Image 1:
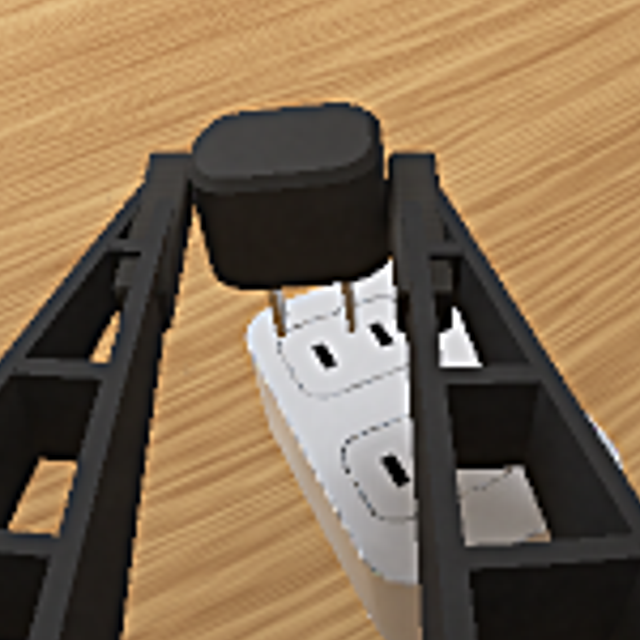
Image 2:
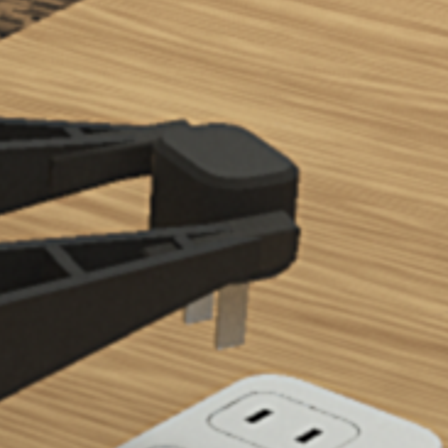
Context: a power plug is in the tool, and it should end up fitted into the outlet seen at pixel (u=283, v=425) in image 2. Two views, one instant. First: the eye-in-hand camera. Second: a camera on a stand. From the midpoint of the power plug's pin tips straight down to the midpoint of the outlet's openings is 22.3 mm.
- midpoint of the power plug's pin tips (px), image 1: (317, 324)
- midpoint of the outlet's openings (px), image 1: (353, 344)
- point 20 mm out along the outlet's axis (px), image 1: (341, 272)
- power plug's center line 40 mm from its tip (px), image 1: (283, 138)
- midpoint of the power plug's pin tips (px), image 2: (213, 334)
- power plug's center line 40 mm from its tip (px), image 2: (226, 149)
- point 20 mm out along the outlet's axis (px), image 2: (291, 338)
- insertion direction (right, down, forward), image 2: [-0.05, 0.89, 0.46]
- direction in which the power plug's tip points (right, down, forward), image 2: [-0.05, 0.89, 0.46]
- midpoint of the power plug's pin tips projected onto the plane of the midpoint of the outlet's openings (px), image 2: (205, 432)
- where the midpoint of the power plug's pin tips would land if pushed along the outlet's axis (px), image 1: (333, 405)

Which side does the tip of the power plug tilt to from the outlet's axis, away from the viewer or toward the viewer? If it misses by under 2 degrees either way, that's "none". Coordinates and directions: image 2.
none

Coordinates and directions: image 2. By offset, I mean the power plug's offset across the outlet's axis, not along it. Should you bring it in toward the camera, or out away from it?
Out away from it

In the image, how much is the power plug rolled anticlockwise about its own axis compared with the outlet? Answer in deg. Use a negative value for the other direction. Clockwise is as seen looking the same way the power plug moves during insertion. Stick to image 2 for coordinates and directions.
-23.0

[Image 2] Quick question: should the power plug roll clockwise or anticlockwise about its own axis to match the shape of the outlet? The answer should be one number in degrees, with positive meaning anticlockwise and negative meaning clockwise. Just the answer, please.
23.0

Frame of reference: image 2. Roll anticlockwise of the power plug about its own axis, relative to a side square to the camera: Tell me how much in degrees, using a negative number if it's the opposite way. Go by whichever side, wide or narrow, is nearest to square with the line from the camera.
32.2
